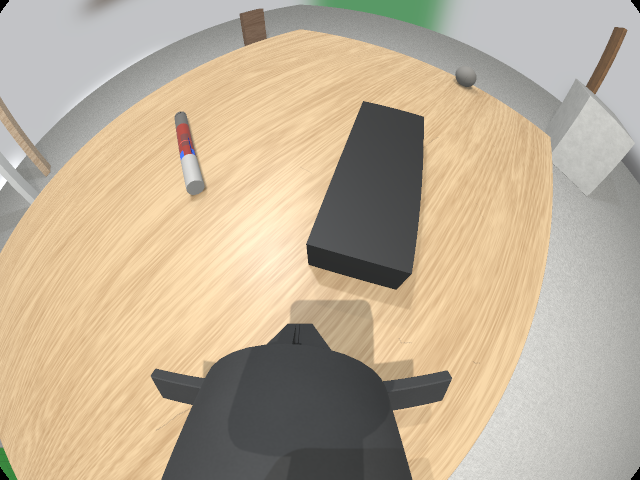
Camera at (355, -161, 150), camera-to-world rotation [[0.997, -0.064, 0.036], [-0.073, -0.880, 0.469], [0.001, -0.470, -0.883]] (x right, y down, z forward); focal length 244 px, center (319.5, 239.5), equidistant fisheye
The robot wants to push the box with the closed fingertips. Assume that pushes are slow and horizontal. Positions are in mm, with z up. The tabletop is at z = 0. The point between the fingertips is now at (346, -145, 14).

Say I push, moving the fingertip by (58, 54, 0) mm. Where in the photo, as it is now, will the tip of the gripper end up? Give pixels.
(386, 238)

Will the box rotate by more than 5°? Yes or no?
Yes

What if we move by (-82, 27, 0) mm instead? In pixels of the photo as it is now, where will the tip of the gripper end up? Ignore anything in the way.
(174, 289)
